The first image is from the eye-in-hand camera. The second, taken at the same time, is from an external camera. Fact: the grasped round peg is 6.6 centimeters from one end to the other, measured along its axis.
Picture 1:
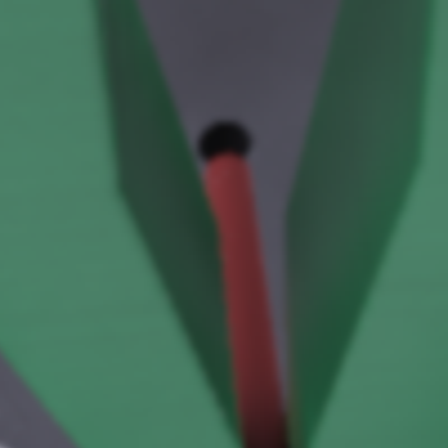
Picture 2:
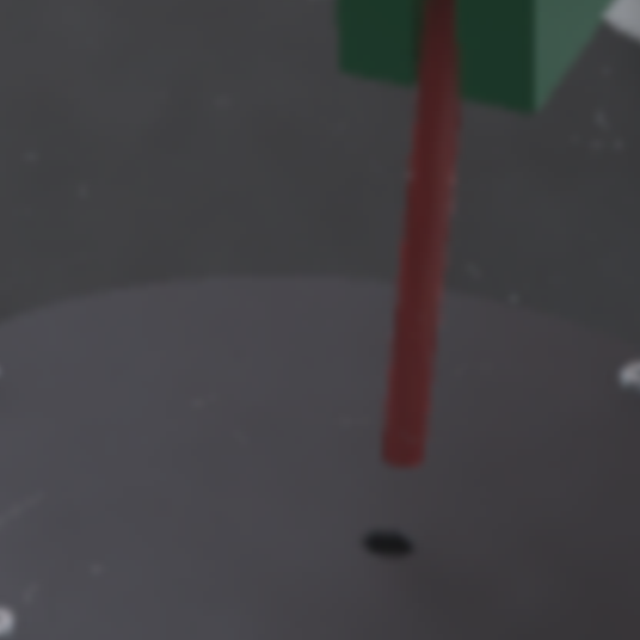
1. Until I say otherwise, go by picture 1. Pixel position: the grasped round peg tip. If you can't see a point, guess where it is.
(227, 174)

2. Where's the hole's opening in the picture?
(225, 146)

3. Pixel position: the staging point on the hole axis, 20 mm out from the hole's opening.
(238, 249)

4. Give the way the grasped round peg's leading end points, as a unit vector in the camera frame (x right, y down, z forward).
[-0.05, -0.65, 0.76]

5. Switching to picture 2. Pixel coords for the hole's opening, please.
(389, 542)

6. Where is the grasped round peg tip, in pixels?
(401, 460)

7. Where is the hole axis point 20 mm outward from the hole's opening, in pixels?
(406, 373)

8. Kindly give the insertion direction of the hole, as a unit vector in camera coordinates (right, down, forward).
[-0.02, 0.88, 0.48]

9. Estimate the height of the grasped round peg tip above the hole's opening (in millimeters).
9

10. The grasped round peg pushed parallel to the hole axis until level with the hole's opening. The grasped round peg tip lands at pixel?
(394, 534)

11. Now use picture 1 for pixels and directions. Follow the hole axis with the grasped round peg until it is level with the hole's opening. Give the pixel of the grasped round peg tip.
(222, 130)

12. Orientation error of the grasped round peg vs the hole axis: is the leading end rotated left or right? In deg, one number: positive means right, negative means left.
0.0

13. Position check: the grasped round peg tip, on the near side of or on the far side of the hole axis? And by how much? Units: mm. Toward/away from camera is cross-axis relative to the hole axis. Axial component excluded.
2 mm to the near side

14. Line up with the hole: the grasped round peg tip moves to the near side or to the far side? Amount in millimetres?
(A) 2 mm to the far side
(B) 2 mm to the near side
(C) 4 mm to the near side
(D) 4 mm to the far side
A

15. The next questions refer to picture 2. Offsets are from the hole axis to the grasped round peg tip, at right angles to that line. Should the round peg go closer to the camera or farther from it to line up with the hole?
Closer

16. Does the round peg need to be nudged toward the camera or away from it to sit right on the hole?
Toward it

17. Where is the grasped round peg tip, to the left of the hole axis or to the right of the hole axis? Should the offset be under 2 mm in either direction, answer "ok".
ok
